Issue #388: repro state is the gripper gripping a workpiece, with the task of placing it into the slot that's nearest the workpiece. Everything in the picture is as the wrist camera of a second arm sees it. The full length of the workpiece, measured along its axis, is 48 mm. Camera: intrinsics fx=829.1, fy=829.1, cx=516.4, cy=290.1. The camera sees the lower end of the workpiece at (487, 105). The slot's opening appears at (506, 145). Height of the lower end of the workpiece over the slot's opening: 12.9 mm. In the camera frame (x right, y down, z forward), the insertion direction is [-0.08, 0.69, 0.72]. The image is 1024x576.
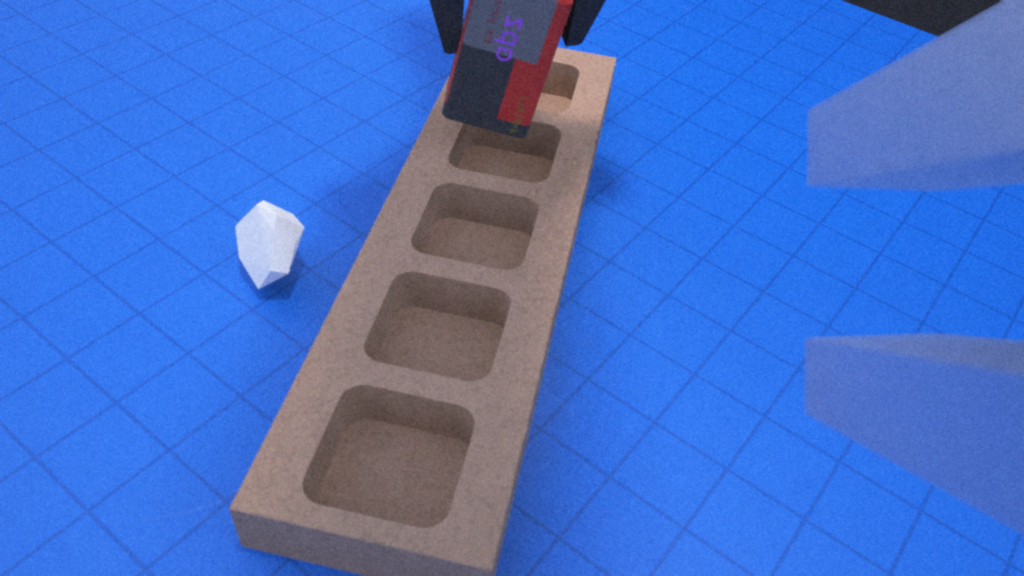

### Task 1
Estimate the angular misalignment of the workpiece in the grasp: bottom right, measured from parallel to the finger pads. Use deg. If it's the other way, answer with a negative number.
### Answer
-12.1

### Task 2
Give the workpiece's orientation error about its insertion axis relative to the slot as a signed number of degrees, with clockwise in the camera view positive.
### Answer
-8.9°

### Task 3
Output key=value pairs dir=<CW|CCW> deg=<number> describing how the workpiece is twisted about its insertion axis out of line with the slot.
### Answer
dir=CCW deg=8.9

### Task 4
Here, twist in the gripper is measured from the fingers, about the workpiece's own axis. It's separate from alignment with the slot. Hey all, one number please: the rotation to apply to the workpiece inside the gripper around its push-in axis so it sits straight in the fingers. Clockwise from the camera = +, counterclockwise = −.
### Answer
-16.6°

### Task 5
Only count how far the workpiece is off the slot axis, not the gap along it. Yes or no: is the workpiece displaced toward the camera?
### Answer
No

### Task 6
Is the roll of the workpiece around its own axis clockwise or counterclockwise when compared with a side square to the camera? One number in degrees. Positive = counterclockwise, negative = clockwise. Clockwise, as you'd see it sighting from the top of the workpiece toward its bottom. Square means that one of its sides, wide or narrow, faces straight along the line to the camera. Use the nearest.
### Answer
4.9

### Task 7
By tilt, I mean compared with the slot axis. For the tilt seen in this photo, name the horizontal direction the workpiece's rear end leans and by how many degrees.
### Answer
Right, 11.5°

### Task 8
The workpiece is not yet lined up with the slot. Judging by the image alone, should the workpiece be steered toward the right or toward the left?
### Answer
Toward the right

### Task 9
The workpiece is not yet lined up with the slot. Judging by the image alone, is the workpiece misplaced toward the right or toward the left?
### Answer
Toward the left

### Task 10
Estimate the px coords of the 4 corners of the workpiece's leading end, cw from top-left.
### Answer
(450, 72), (529, 94), (526, 140), (440, 117)

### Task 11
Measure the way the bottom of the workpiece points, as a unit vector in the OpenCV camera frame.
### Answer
[-0.27, 0.68, 0.68]

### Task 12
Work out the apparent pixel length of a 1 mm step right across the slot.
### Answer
2.9

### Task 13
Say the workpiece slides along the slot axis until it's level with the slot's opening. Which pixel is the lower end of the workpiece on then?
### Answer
(485, 137)

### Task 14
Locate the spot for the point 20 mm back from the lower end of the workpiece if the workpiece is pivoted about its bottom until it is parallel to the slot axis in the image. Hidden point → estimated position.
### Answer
(490, 51)
